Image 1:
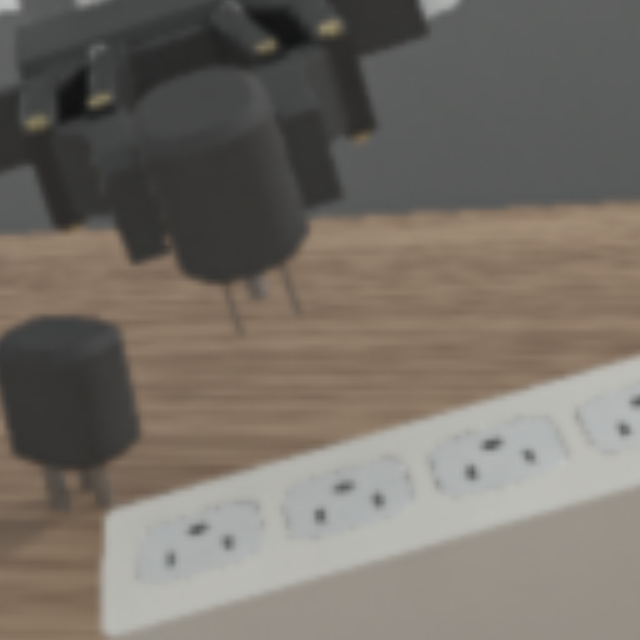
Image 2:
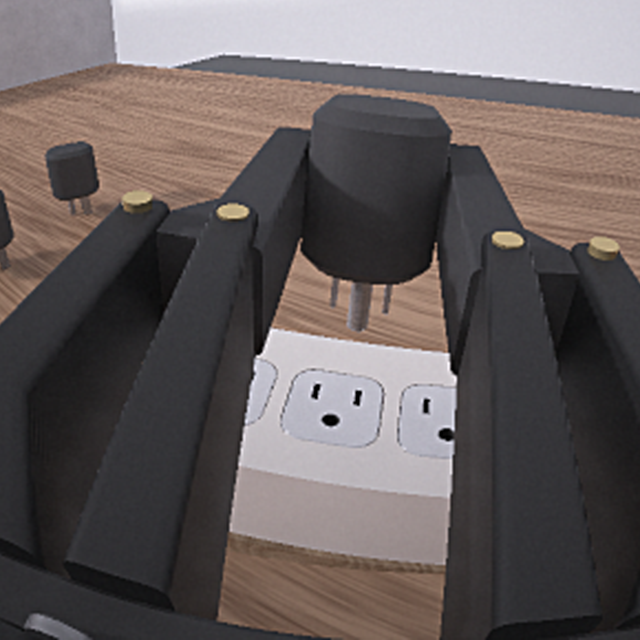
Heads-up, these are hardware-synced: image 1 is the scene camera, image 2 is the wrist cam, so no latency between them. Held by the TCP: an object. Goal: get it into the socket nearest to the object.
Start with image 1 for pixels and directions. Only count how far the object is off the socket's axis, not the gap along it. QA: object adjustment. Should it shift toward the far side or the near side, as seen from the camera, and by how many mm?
Near side, 10.5 mm
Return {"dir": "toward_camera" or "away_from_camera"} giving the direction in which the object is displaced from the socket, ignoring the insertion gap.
{"dir": "away_from_camera"}
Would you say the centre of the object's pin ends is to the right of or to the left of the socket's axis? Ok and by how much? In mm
Left, 4.9 mm
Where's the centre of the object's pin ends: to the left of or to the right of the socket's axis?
Left
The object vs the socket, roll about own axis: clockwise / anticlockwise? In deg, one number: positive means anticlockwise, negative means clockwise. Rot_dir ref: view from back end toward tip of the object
4
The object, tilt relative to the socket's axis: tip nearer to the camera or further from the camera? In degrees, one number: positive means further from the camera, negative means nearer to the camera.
8
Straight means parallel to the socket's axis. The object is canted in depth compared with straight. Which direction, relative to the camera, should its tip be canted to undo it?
Toward the camera
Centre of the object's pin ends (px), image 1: (264, 308)
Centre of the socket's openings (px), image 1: (346, 498)
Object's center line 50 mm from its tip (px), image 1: (195, 103)
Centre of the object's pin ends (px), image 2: (358, 315)
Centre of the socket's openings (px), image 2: (334, 406)
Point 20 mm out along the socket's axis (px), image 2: (337, 357)
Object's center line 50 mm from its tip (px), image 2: (384, 106)
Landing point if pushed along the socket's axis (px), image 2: (346, 434)
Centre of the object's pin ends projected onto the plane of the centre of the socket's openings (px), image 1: (319, 485)
